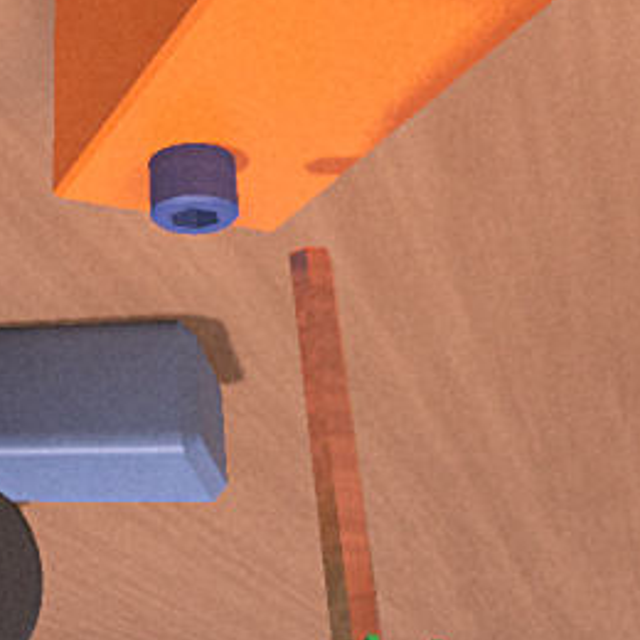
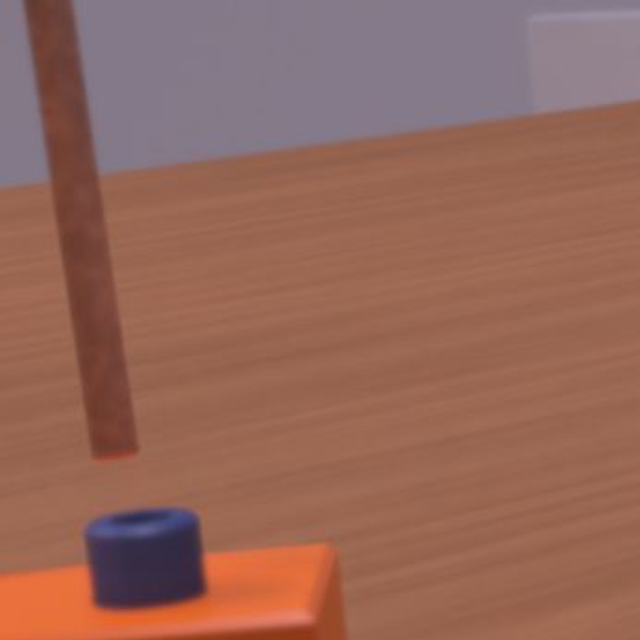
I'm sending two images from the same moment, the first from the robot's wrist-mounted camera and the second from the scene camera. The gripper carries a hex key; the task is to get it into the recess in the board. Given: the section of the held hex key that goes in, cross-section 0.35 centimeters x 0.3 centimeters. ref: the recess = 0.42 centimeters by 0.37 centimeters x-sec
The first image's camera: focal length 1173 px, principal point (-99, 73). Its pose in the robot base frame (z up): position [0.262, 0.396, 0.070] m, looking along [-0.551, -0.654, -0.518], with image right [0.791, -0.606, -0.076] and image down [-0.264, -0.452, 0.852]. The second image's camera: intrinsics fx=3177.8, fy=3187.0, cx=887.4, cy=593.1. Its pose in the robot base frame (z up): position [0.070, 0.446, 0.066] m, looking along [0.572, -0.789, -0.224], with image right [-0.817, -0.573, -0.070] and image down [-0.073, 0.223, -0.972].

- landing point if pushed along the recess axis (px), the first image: (306, 223)
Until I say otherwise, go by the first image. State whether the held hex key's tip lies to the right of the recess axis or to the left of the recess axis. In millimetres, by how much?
right, 8.8 mm
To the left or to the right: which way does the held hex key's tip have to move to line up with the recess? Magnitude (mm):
left, 8.8 mm
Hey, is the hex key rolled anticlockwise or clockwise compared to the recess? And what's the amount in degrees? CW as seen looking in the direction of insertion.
anticlockwise, 9.1°
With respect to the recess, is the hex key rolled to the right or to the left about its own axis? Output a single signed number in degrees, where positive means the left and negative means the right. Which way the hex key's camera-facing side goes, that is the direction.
+9.1
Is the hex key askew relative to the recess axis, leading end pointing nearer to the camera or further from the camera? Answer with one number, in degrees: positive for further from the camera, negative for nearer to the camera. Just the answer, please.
+1.2
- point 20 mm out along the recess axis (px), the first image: (209, 468)
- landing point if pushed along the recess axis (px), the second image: (120, 495)
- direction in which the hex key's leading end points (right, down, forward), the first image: [0.08, -0.84, 0.54]
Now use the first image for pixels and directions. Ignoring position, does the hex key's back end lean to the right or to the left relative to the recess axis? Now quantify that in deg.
right, 0.4°
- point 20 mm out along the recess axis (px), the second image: (101, 201)
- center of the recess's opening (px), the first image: (194, 218)
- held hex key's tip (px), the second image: (115, 456)
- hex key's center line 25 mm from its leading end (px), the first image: (350, 589)
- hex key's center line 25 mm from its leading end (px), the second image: (58, 72)
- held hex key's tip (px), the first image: (310, 253)
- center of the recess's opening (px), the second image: (140, 518)
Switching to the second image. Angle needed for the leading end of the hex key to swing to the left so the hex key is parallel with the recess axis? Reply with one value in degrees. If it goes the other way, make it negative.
+1.3
